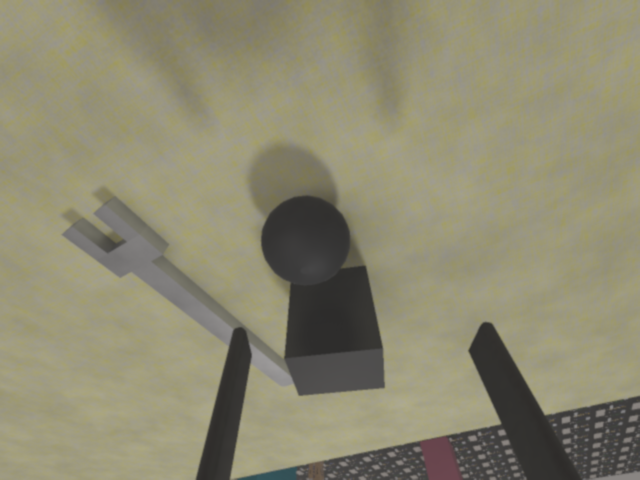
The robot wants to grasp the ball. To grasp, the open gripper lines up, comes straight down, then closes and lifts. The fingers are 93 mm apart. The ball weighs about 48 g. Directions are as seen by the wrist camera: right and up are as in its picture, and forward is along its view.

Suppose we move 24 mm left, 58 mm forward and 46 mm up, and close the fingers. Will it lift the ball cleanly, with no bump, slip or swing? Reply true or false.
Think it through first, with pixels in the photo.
Open fingertips: (232, 233) and (385, 230)
Their height above the table: 23 mm
Way in: clear.
The fingers overlap it by 31 mm from their tips.
Width at the pads: 53 mm
Once gripped, the pads press on it head-on.
Weight: about 48 g
Center of mass: (306, 240), 4 mm horizontally from the middle of where it's gripped
The pads can hold that.
Answer: true

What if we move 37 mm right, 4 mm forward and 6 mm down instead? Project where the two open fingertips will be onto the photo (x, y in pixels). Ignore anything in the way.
(338, 351) and (553, 346)

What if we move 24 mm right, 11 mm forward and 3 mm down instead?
(308, 338) and (512, 334)

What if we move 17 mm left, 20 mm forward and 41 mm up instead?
(223, 242) and (416, 239)

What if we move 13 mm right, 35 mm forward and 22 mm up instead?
(288, 276) and (463, 273)
